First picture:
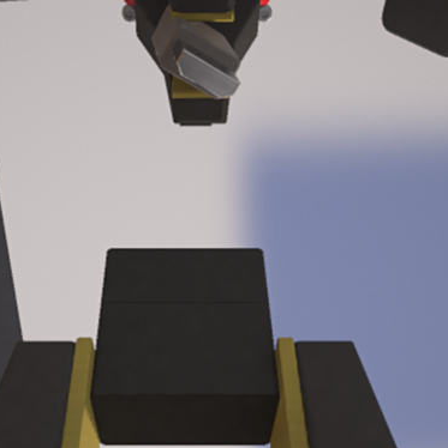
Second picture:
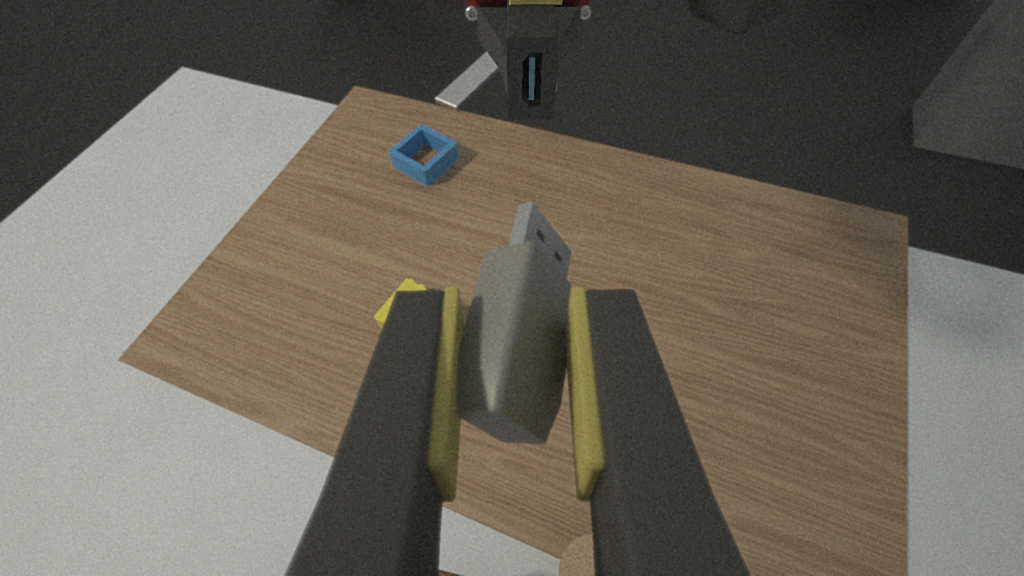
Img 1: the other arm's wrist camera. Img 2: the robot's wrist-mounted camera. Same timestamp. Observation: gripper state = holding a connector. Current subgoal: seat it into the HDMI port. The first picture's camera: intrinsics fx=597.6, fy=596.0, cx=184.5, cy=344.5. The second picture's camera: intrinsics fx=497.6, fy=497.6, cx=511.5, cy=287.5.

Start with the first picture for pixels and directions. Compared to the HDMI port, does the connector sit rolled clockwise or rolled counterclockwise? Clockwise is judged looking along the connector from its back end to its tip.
counterclockwise
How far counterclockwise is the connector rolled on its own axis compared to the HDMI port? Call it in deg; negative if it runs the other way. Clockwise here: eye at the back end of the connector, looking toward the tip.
31
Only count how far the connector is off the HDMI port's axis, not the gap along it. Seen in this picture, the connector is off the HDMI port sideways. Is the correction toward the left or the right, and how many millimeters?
Toward the left, 4.6 mm
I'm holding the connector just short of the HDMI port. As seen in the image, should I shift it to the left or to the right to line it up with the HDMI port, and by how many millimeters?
To the left, 4.6 mm
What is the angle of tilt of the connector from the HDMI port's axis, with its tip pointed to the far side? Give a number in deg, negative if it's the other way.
-11
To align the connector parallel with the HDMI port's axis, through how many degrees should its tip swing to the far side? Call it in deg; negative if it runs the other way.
11
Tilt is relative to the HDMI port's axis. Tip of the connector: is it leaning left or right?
Right.
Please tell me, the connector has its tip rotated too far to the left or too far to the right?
Too far to the right.
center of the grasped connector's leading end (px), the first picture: [207, 77]
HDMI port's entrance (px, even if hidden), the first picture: [184, 279]
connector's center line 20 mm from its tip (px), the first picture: [193, 50]
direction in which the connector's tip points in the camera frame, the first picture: [0.13, 0.65, -0.75]
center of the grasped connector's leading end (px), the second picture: [542, 229]
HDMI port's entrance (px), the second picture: [531, 81]
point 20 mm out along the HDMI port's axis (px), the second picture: [534, 127]
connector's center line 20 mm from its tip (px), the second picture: [520, 331]
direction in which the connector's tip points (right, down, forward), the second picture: [0.19, -0.84, 0.50]
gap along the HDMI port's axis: 57.1 mm
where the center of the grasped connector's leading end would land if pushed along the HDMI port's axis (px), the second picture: [533, 63]
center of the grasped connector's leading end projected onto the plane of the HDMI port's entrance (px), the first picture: [216, 278]
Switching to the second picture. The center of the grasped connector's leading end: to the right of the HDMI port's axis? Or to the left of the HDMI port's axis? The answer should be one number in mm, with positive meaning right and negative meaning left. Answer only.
0.6
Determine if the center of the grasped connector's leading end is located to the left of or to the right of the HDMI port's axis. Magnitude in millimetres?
right, 0.6 mm
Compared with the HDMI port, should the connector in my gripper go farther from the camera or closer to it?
It should go farther from the camera.
